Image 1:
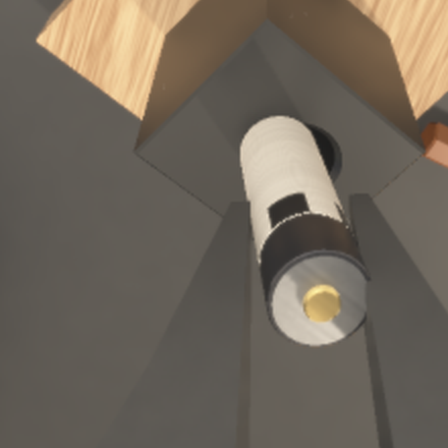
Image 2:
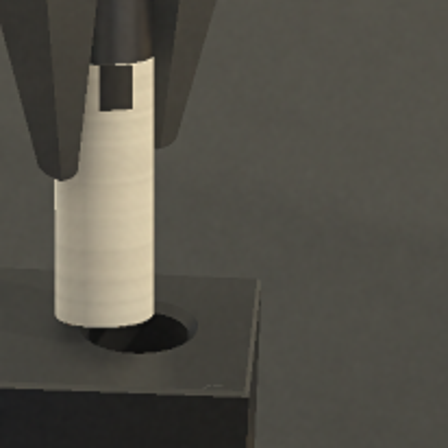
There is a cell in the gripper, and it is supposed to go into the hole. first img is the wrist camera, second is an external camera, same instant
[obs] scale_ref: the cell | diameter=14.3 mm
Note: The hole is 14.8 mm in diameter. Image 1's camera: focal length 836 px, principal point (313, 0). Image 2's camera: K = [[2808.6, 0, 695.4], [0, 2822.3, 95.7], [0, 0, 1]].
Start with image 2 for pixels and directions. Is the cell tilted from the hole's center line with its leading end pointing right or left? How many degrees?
right, 1°

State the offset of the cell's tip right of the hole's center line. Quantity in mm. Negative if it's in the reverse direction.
-5

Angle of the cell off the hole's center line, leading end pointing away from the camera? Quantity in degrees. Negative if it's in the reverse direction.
-11

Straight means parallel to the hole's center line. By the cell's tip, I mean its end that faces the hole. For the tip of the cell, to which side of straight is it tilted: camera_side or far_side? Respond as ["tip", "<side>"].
["tip", "camera_side"]
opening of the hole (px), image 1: (297, 162)
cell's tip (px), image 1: (277, 151)
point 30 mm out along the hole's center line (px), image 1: (303, 267)
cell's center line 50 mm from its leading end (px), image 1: (321, 301)
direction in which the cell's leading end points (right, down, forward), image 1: [-0.15, -0.22, 0.96]
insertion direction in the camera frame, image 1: [-0.05, -0.38, 0.92]
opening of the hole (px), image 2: (138, 326)
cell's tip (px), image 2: (104, 316)
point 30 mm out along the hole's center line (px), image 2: (143, 141)
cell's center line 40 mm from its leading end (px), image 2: (103, 50)
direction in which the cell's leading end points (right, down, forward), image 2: [-0.04, 0.98, 0.20]
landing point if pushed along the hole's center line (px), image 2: (104, 324)
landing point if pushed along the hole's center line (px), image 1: (277, 147)

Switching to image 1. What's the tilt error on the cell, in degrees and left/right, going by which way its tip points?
6° left
